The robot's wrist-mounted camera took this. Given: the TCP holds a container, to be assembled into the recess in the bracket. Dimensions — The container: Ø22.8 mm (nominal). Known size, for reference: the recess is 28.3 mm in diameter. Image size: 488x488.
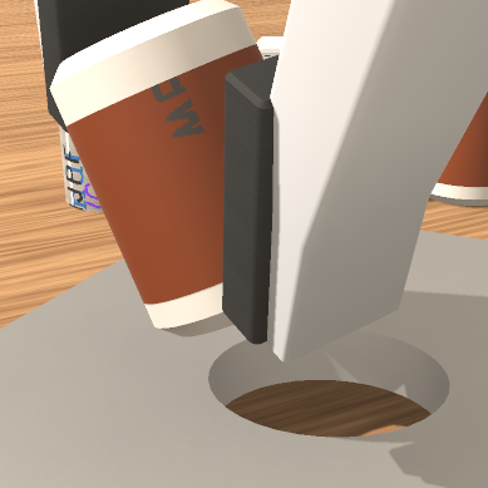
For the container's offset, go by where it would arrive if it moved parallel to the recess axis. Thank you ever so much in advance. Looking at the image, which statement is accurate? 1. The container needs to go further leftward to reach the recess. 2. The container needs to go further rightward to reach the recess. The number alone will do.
2

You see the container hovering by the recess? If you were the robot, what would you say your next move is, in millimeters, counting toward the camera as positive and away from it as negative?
-6 mm

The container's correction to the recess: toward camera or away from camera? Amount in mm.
Away from camera, 6 mm.

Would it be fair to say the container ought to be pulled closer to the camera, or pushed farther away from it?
pushed

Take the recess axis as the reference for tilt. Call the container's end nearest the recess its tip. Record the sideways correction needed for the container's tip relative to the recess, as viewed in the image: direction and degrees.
Left, 24°

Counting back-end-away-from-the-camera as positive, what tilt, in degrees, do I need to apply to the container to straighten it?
-11 degrees
